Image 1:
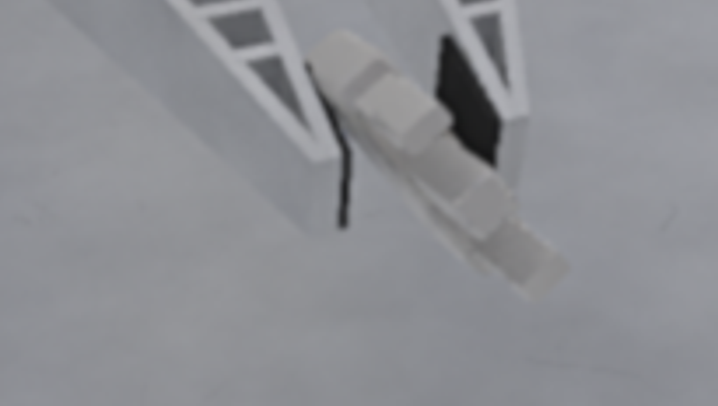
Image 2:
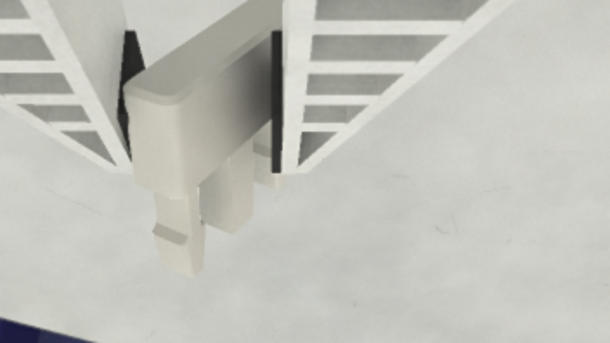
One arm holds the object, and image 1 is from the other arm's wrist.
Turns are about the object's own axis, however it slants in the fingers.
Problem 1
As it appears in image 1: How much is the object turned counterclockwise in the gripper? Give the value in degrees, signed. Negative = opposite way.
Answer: +31.4
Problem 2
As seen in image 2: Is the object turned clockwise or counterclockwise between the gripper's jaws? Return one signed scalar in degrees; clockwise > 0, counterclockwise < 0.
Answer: +31.4
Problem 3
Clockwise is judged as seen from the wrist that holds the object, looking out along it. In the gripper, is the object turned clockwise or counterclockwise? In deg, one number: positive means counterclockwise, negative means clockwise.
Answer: -31.4
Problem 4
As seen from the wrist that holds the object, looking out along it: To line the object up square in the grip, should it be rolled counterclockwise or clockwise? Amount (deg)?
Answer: counterclockwise, 31.4°
